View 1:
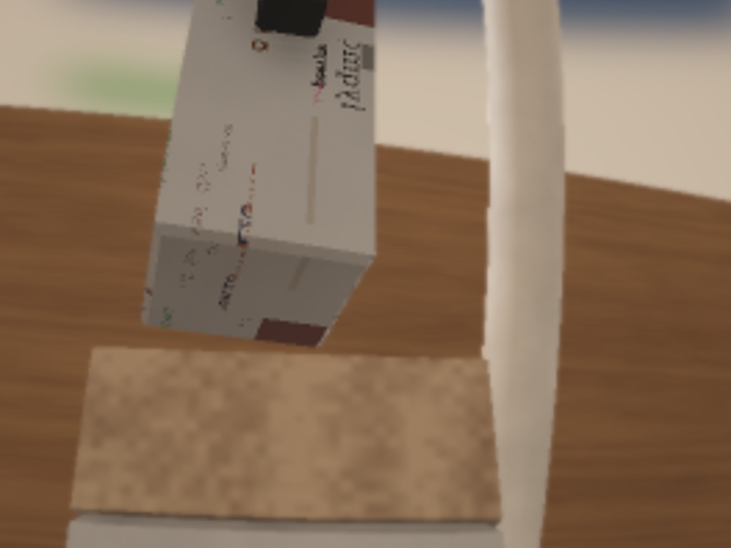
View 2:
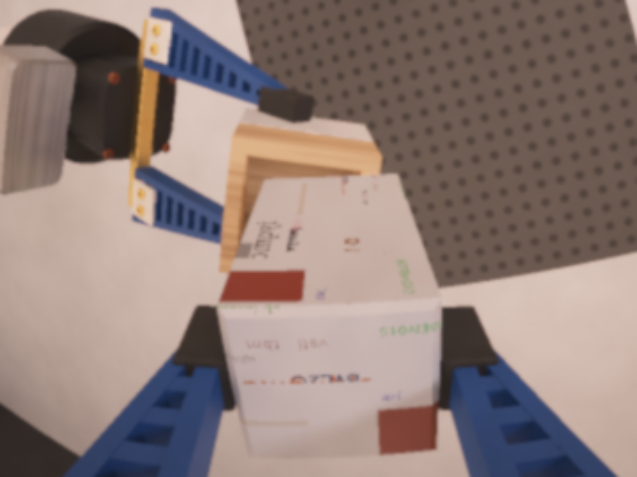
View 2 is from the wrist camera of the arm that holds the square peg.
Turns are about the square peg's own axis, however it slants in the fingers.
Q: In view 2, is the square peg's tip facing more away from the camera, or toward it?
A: away
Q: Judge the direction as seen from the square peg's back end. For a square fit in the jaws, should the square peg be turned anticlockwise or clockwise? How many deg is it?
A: clockwise, 3°
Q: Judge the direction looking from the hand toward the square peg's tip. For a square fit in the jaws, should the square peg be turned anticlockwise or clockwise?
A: clockwise
